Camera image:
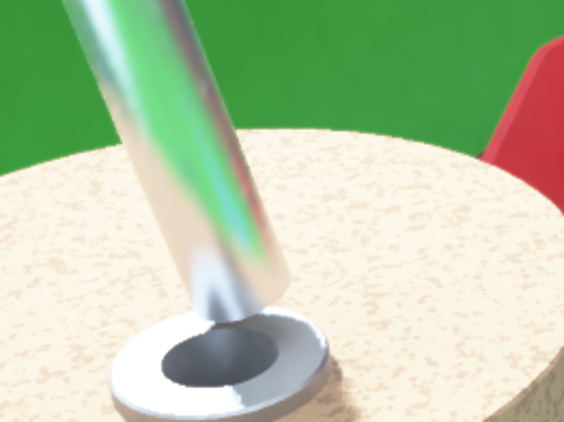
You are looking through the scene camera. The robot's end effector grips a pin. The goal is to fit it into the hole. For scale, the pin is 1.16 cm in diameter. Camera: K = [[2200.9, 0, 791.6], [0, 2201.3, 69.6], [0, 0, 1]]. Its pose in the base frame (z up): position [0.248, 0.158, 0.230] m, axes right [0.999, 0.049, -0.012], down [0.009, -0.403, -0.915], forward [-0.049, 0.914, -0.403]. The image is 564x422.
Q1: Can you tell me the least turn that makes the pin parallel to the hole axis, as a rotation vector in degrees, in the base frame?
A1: [-8, 10, 0]
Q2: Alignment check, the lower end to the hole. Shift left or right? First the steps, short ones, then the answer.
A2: Lower end at (242, 290), hole at (219, 357)
Gap along the axis ≈ 3.3 mm
Pushed straight in, it lands at (245, 315)
Its miss has a component of 31.2 px right
Scale that way ≈ 9.14 px/mm
Offset = 31.2 / 9.14 = 3.4 mm
Answer: Left
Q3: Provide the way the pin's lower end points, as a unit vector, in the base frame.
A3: [0.18, 0.13, -0.97]
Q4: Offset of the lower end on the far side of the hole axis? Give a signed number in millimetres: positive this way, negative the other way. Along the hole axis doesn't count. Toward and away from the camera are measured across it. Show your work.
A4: Lower end at (242, 290), hole at (219, 357)
Gap along the axis ≈ 3.3 mm
Pushed straight in, it lands at (245, 315)
Its miss has a component of 37.9 px away from the camera
Scale that way ≈ 4.35 px/mm
Offset = 37.9 / 4.35 = 8.7 mm
Answer: 8.7
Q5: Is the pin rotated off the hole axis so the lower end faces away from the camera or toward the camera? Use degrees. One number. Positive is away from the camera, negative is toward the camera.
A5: 4
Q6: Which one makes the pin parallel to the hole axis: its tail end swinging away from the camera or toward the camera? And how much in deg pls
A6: Away, 4°
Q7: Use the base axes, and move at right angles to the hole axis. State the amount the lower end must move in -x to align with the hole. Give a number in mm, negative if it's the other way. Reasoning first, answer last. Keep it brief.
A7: Move right ≈ -3.4 mm, along [0.94, 0.33, 0.00]
Move away from the camera ≈ -8.7 mm, along [-0.33, 0.94, 0.00]
x: -3.4 × 0.94 + -8.7 × -0.33 = -0.3 mm
Answer: 0.3
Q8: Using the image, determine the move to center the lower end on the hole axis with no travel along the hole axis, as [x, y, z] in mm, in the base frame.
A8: [-0.3, -9.4, 0.0]
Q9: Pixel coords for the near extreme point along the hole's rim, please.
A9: (223, 387)
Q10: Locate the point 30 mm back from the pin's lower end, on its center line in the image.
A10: (152, 70)
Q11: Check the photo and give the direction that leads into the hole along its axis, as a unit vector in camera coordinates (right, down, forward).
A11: [0.01, 0.92, 0.40]
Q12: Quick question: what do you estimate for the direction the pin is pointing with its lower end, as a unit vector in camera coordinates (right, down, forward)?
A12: [0.20, 0.84, 0.50]
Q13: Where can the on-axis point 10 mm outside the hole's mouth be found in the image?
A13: (209, 279)
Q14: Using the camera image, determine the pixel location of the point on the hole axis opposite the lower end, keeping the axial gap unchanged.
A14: (216, 332)
